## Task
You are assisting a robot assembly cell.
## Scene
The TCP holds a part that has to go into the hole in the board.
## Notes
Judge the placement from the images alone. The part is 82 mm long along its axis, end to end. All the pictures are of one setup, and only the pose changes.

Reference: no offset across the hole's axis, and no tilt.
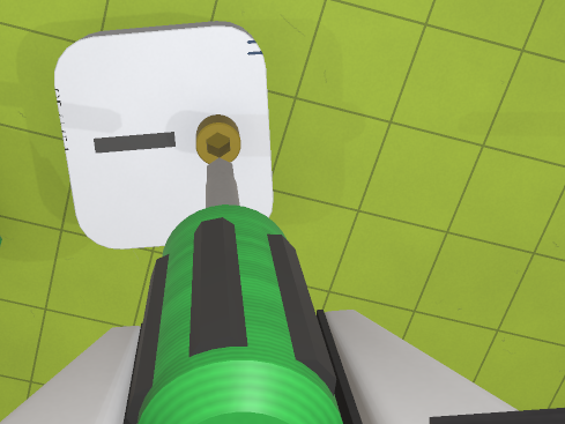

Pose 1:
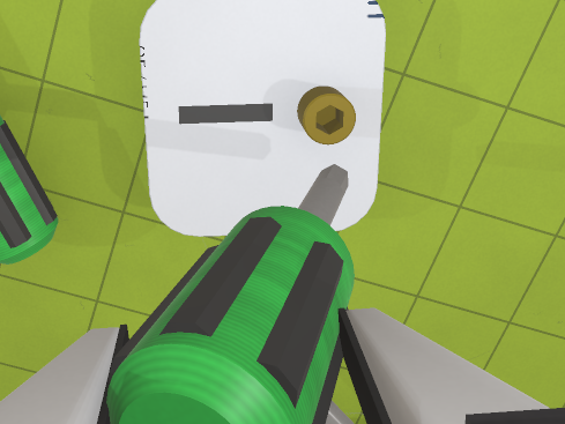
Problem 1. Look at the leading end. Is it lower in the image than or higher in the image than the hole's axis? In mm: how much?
Lower, 11.6 mm
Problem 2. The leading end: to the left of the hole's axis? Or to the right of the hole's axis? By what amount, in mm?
Right, 0.7 mm
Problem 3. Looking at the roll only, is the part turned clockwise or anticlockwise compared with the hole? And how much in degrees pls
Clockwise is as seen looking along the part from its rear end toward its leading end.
Anticlockwise, 3°
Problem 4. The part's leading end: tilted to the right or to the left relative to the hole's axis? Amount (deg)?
Right, 22°
